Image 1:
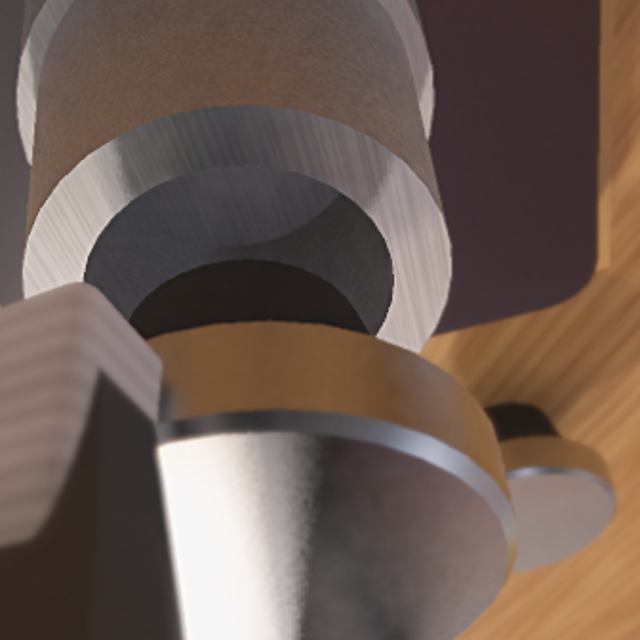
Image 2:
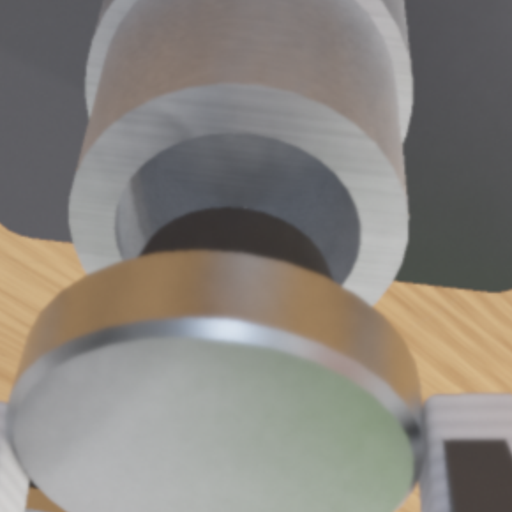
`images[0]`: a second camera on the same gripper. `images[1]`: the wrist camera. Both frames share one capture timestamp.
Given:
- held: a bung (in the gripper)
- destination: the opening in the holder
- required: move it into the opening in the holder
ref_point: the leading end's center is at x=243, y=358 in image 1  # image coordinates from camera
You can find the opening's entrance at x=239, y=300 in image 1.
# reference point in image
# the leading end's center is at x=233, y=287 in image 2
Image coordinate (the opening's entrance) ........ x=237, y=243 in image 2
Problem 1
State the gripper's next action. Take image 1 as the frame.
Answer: It's lined up and straight, so push it straight in.
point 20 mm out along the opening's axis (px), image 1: x=251, y=470
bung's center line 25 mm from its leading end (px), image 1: x=259, y=591
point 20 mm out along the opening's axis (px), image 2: x=226, y=373
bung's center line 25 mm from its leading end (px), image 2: x=212, y=469
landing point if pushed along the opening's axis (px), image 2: x=237, y=243
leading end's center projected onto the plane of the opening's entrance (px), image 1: x=239, y=300

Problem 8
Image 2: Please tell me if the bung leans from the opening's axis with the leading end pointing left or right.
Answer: right

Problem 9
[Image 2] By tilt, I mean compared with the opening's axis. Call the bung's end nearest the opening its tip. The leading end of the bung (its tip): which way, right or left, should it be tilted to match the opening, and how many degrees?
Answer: Left, 2°
